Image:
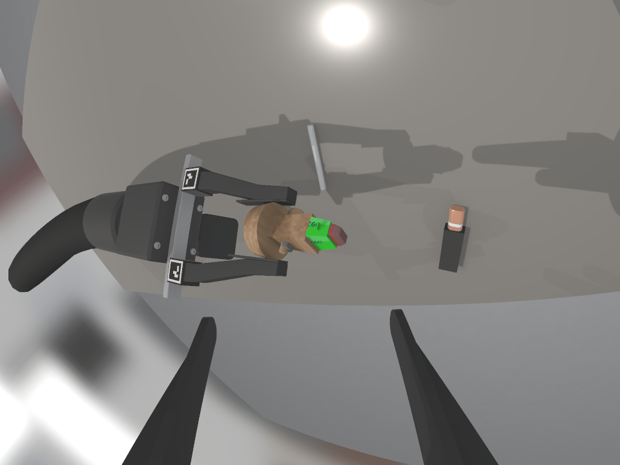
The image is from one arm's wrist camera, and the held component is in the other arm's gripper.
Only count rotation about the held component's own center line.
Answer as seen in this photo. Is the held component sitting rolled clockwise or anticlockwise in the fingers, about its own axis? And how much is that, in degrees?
18° clockwise
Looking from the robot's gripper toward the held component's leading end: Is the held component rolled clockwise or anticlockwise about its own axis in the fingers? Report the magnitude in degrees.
18° anticlockwise
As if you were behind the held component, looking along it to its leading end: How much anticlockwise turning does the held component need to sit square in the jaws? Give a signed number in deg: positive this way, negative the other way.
-18
